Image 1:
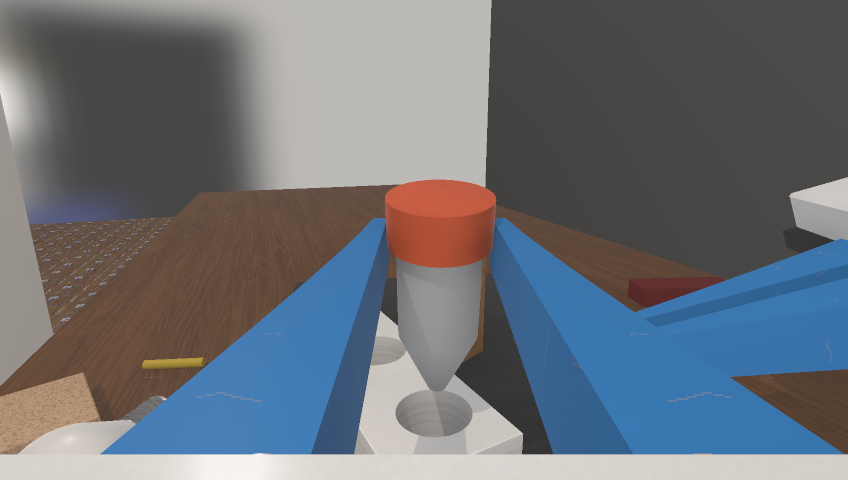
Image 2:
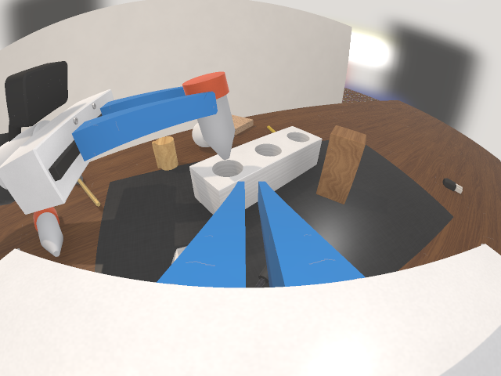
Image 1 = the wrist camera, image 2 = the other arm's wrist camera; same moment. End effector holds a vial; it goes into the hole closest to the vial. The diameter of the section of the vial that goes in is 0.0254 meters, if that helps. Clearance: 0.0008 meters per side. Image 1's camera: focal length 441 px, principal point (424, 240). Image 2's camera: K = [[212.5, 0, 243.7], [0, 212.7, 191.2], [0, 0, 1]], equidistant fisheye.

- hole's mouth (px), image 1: (433, 411)
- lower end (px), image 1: (436, 384)
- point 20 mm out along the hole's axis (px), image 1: (434, 359)
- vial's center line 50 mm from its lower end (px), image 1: (439, 254)
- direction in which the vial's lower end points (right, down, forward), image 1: [0.00, 0.90, 0.43]
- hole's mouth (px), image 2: (227, 167)
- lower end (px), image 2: (226, 157)
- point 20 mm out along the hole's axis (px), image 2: (226, 147)
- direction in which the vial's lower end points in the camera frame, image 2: [0.19, 0.73, 0.66]
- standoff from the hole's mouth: 11.1 mm
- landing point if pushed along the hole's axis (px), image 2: (226, 168)
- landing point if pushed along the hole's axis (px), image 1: (436, 413)
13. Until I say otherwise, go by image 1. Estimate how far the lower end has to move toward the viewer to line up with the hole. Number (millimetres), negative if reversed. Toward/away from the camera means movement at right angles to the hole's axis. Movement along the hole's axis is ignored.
-1.0
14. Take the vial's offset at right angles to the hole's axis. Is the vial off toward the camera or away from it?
toward
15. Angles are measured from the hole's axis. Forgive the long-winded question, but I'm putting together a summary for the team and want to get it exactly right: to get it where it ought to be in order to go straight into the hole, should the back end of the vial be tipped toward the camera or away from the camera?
Away
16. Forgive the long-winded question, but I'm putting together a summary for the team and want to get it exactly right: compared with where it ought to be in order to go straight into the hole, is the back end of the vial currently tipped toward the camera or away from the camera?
Toward
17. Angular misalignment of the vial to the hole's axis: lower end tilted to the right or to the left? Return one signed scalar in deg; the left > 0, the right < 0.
0.4
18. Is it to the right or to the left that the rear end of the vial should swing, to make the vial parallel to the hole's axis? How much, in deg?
left, 0.4°
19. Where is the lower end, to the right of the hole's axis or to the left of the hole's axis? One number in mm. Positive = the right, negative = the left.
1.0
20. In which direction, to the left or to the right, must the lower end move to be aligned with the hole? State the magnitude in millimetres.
left, 1.0 mm
